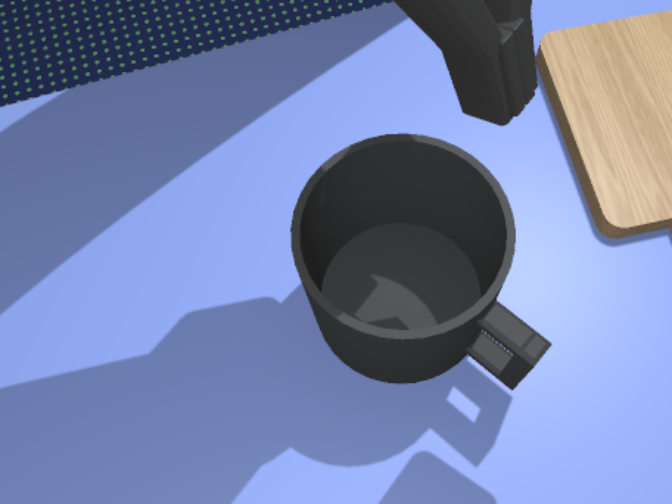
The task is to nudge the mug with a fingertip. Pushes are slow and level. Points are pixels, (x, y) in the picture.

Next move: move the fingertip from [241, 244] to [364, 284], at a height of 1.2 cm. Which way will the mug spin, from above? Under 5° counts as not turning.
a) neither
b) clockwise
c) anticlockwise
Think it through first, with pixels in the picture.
In the picture, it goes mostly right.
The center of mass is at [411, 282]. Projected to the push's height, it's at [410, 297].
The push's line passes through the center of mass.
Pushing right, through the center of mass, slides it with almost no turn.
Answer: a
